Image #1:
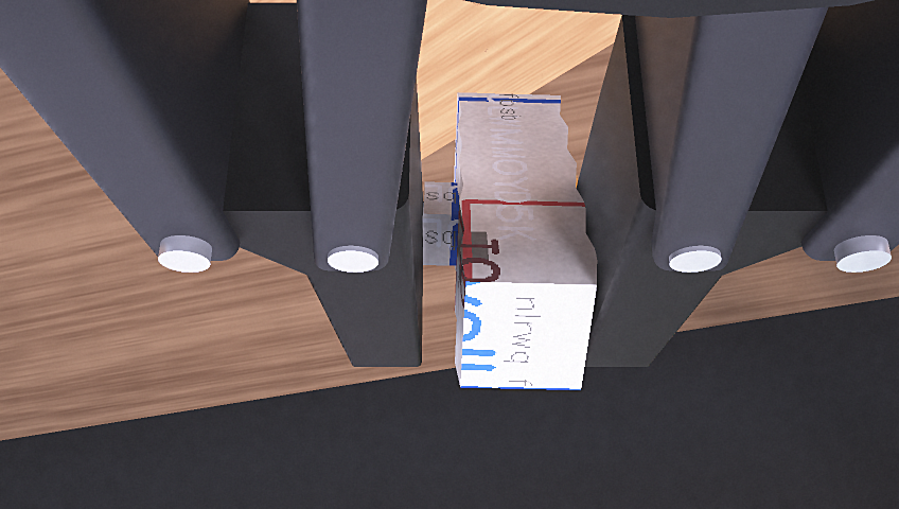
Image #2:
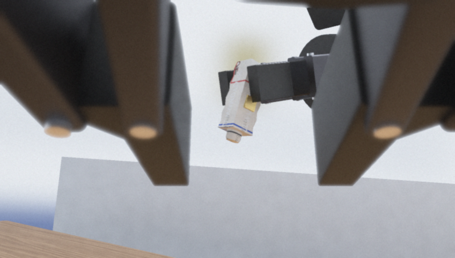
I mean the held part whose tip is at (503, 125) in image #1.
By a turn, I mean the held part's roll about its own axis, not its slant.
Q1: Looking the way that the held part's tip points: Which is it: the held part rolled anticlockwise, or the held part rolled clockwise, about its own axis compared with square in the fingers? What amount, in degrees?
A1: 2° clockwise
